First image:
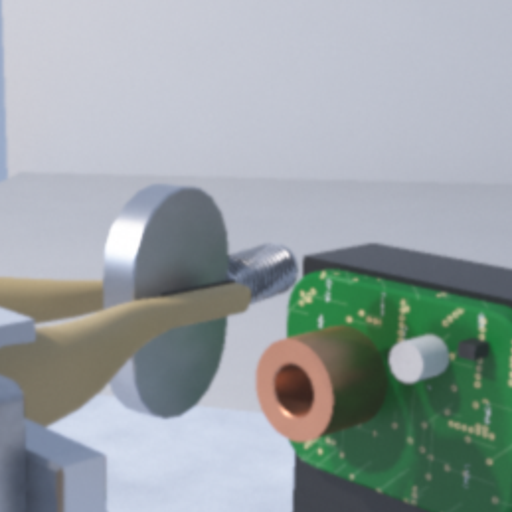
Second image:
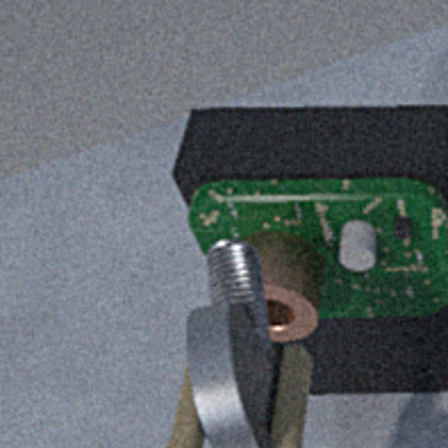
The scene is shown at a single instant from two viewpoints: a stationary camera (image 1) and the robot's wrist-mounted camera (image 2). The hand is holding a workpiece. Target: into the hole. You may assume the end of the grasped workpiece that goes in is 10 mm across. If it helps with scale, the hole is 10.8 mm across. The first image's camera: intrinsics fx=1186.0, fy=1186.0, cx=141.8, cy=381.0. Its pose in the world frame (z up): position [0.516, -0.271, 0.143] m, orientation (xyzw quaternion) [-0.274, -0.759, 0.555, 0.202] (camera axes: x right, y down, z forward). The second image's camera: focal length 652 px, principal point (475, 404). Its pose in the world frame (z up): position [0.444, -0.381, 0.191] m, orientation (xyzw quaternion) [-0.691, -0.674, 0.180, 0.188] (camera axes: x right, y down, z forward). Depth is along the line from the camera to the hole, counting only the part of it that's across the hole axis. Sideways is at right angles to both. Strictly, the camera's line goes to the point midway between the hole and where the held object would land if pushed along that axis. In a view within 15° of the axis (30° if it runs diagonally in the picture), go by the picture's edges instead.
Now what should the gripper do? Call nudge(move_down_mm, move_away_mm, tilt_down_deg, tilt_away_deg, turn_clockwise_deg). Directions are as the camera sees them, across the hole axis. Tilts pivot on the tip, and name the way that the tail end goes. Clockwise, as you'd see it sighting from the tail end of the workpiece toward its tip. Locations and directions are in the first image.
nudge(24.0, 9.8, -5, 12, 0)
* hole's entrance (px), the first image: (292, 390)
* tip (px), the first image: (276, 268)
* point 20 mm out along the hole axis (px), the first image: (220, 411)
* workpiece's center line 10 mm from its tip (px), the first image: (248, 277)
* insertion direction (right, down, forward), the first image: [0.77, -0.19, 0.61]
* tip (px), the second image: (233, 257)
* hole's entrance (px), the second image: (271, 314)
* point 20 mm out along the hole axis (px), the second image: (259, 387)
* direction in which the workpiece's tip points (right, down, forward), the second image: [-0.25, -0.84, 0.49]
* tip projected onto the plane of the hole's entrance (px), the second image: (238, 233)
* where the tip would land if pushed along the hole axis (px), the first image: (299, 263)
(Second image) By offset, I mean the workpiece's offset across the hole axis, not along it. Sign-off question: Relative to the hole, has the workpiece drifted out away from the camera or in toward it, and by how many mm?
In toward the camera, 24.1 mm
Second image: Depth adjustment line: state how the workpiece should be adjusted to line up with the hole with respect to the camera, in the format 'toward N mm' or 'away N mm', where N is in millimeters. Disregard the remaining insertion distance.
away 24.1 mm
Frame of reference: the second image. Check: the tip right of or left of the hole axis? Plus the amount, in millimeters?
9.5 mm left
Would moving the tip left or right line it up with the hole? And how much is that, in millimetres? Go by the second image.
9.5 mm right
